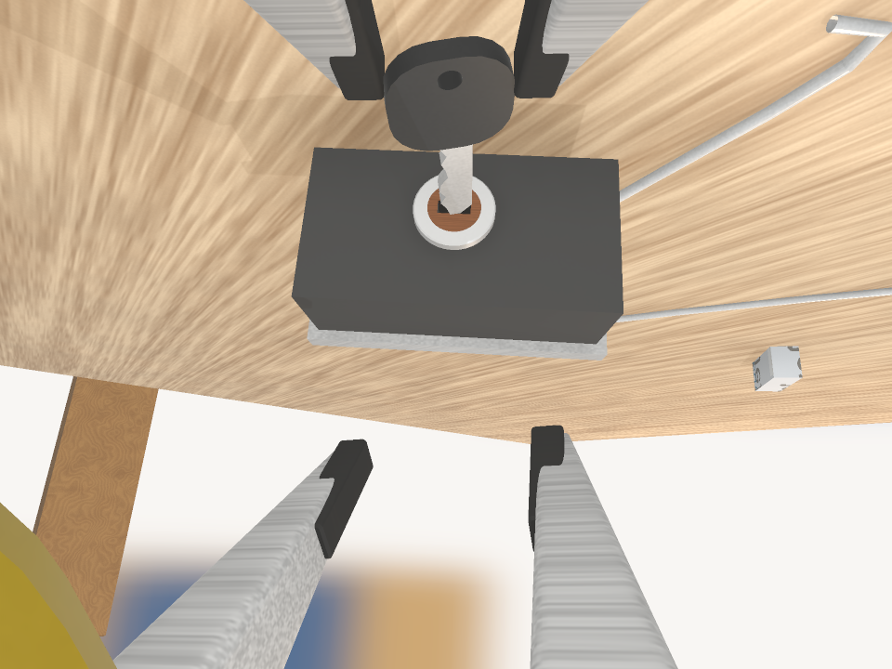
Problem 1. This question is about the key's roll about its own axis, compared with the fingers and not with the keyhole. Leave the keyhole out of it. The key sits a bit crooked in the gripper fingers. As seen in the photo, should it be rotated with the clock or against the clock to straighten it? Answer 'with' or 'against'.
with
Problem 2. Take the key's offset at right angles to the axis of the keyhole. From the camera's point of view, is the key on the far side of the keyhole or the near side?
The near side
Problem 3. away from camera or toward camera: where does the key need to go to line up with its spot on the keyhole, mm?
away from camera, 7 mm
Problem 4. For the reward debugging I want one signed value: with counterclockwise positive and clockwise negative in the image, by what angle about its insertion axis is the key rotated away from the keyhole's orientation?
12°
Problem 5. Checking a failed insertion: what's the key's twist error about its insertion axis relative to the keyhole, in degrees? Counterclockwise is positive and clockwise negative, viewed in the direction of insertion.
12°
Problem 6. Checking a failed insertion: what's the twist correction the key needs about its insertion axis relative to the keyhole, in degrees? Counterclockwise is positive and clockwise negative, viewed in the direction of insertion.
-12°
